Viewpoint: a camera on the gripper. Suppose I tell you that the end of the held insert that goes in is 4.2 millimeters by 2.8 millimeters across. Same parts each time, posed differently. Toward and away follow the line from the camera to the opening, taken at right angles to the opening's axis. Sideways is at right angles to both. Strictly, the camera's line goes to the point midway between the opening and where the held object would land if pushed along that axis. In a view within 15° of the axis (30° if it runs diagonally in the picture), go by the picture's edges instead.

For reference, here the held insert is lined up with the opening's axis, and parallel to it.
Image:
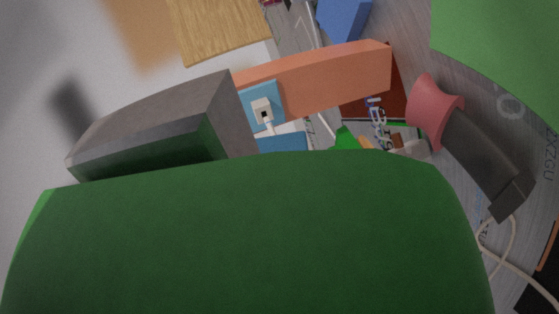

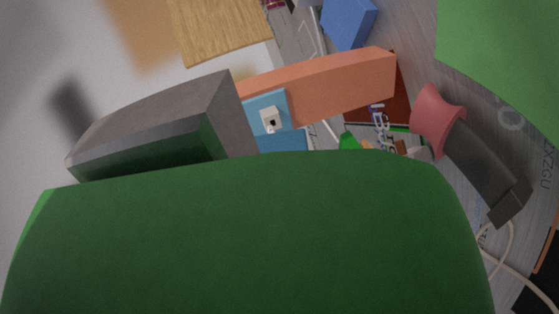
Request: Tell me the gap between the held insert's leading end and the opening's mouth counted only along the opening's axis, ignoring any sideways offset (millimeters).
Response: 4.2 mm

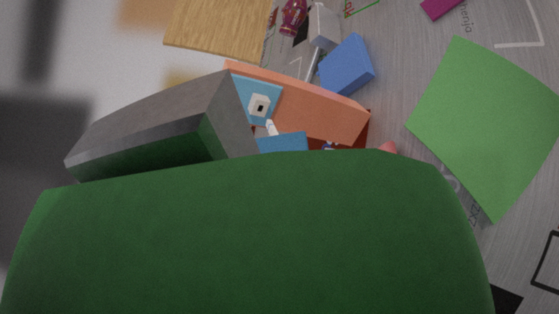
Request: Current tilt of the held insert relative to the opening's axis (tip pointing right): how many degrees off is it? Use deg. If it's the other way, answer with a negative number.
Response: 1
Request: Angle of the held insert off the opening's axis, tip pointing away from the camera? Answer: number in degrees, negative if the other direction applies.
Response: 3
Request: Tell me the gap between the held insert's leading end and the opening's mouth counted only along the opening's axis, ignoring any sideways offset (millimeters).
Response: 16.4 mm

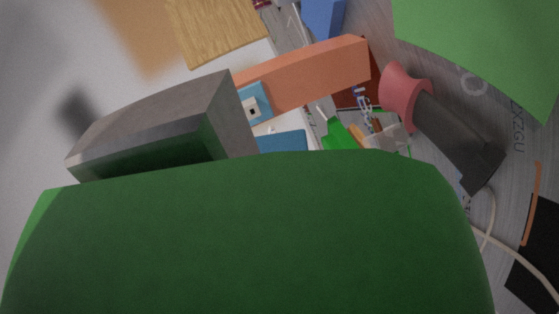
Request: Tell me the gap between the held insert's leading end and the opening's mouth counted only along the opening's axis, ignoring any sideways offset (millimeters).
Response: 26.5 mm

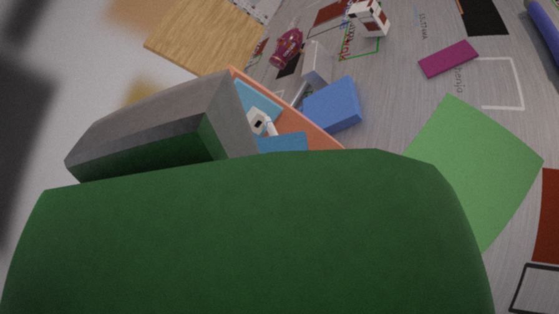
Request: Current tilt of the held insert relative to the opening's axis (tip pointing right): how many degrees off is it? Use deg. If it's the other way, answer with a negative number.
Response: 6
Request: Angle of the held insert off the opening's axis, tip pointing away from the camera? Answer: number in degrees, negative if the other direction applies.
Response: -2
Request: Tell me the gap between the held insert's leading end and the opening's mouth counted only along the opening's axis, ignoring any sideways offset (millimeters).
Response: 2.0 mm
